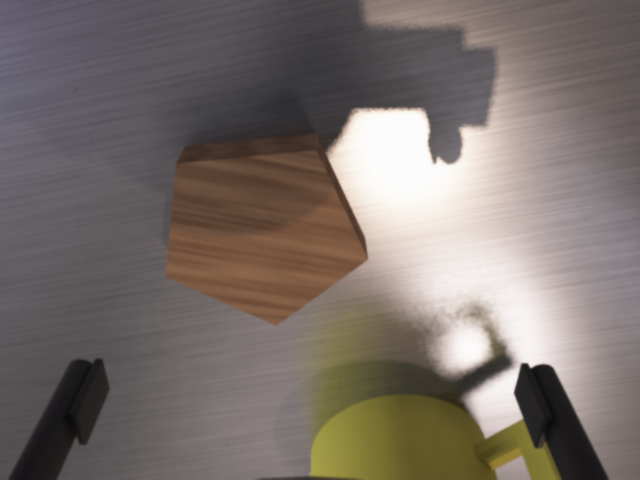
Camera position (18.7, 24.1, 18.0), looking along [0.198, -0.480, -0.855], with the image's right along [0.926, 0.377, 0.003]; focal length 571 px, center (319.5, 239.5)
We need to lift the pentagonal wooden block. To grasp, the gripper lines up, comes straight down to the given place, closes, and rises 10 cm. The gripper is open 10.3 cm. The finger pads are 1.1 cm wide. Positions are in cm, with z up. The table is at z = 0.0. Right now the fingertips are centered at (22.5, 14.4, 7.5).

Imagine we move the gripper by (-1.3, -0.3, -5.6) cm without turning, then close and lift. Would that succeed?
No

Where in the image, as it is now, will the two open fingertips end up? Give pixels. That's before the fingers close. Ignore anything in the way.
(118, 248) and (427, 251)

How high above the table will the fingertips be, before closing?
1.9 cm

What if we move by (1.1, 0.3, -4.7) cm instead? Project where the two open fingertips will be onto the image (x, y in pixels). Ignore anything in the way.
(190, 271) and (508, 275)

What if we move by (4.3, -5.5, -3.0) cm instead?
(223, 450) and (510, 452)

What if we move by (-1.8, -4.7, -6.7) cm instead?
(89, 318) and (357, 321)

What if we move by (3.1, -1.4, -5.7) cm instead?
(235, 308) and (521, 311)
